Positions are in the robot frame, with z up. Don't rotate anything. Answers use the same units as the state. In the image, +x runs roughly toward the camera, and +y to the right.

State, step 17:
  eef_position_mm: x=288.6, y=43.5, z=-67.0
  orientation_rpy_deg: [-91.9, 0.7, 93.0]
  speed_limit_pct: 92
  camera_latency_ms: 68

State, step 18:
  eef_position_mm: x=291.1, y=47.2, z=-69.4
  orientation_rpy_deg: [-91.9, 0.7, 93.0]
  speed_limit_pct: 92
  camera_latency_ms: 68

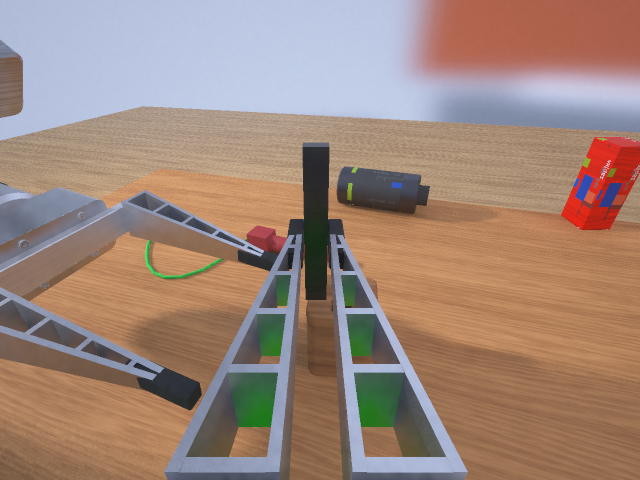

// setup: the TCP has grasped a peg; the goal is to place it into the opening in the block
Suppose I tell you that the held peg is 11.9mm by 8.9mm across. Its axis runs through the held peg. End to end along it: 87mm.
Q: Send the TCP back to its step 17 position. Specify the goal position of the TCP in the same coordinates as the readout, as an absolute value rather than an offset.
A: x=288.6, y=43.5, z=-67.0
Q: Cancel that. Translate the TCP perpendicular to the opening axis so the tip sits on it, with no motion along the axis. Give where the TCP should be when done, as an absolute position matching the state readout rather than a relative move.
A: x=290.1, y=62.3, z=-69.4
